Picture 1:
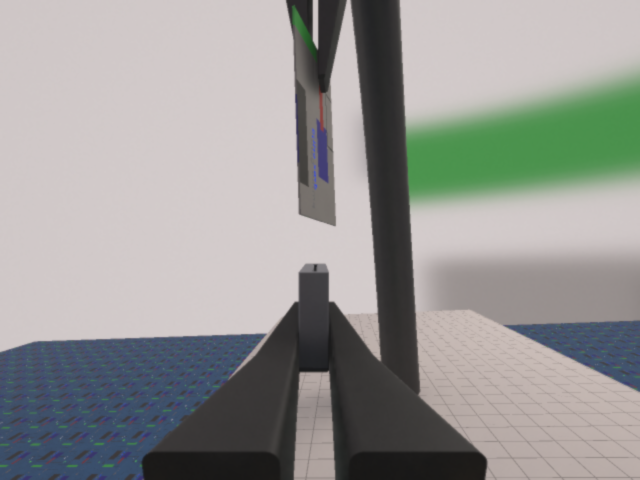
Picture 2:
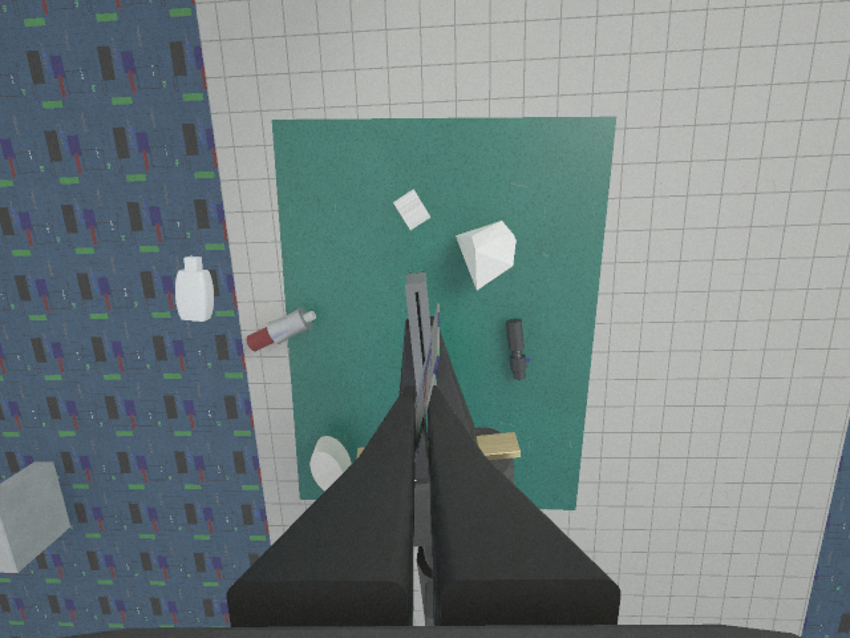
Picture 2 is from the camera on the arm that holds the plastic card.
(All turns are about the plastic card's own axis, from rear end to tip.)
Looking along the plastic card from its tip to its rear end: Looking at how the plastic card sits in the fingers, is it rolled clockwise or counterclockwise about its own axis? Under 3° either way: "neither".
counterclockwise
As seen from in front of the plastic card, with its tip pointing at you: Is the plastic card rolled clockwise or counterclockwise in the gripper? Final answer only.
counterclockwise
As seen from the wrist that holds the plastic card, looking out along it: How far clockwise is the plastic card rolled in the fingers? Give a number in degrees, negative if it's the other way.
12.5
